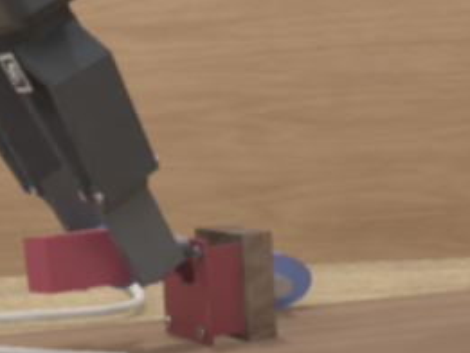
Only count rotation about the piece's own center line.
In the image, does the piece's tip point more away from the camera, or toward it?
Away
